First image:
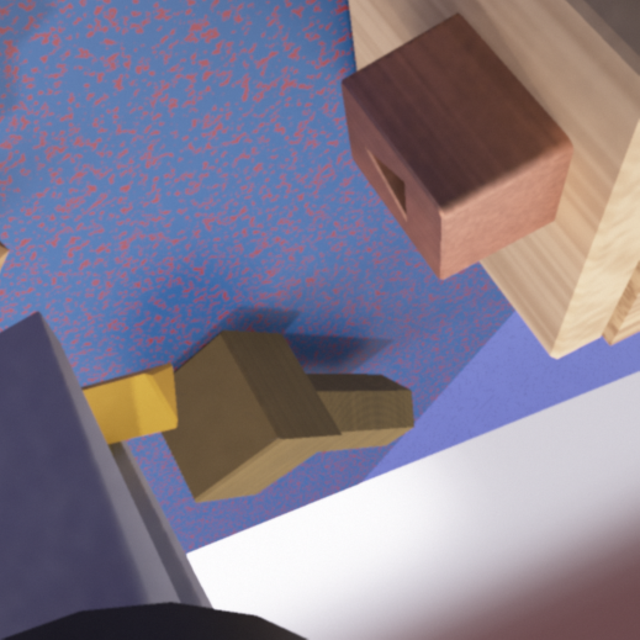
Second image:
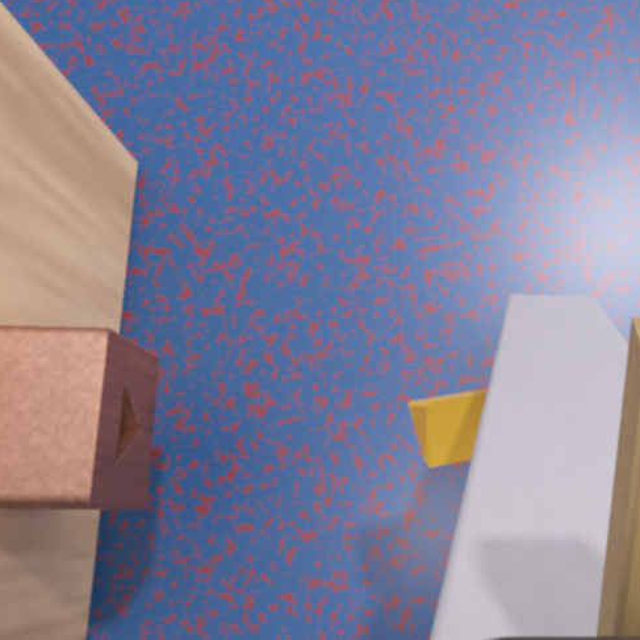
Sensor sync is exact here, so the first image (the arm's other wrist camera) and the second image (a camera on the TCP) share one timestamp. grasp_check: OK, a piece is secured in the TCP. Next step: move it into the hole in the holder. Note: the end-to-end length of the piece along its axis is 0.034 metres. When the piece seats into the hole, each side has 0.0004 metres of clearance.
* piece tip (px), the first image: [167, 386]
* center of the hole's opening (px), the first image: [391, 183]
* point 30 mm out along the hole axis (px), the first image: [218, 279]
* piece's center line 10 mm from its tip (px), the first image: [111, 401]
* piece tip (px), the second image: [419, 424]
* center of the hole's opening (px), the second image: [128, 424]
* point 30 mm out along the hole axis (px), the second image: [325, 427]
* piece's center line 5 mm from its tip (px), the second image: [451, 418]
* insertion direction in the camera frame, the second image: [-1.00, -0.03, -0.09]
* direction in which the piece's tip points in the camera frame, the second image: [-0.90, 0.10, -0.43]
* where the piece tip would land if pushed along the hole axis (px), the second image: [102, 419]
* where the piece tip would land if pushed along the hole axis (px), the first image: [435, 242]
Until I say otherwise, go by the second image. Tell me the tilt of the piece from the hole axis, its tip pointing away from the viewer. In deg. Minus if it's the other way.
-19
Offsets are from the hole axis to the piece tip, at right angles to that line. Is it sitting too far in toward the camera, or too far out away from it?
Too far in toward the camera
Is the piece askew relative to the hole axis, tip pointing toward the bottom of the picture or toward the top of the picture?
down
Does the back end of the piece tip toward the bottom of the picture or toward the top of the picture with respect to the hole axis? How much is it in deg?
10° up
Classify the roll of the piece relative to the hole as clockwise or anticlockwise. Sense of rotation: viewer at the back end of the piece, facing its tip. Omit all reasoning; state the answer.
anticlockwise
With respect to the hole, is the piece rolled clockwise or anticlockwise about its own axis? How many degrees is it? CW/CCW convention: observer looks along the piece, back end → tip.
38° anticlockwise
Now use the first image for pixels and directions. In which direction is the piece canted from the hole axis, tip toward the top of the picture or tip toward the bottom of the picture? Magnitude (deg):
12° down
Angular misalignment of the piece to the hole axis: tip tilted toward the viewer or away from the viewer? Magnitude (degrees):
18° toward
